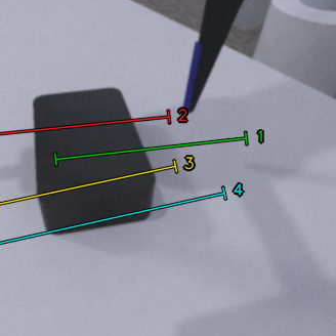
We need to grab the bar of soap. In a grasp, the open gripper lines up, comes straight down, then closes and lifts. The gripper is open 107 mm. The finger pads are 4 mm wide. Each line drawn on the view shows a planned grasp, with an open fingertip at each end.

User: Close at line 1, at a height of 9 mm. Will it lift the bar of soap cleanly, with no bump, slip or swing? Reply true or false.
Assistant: false
